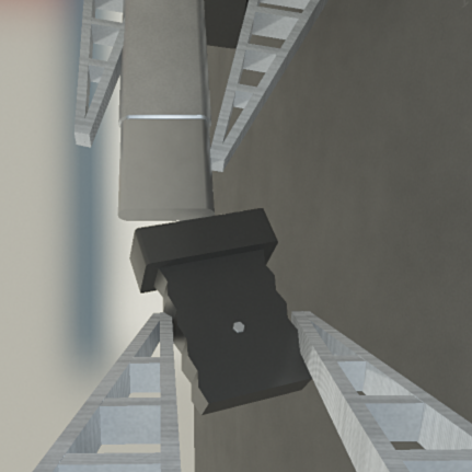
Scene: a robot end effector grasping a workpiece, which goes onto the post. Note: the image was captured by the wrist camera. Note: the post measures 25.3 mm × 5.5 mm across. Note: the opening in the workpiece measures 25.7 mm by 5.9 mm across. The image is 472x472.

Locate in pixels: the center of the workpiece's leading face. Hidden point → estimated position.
(195, 233)

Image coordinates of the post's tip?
(166, 214)

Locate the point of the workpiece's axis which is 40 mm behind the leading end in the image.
(250, 376)

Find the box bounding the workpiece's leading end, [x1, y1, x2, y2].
[128, 206, 264, 259]

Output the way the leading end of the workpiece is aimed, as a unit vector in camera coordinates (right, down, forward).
[-0.29, -0.84, 0.45]

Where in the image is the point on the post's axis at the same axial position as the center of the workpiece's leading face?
(166, 234)

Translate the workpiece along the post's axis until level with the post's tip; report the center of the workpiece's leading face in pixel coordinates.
(195, 213)

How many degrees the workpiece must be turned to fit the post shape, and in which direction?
8° counterclockwise

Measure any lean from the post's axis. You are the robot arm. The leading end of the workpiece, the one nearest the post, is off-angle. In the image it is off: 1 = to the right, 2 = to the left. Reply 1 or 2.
2

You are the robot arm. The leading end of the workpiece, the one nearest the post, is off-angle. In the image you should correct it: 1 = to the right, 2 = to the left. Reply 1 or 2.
1

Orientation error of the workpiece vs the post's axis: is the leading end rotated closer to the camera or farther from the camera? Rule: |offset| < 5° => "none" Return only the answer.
none

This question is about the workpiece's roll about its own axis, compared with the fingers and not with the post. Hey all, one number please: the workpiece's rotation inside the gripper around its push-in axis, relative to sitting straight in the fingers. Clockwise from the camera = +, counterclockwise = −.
8°

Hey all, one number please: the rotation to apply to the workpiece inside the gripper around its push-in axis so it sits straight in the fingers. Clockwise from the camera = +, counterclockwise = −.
-8°
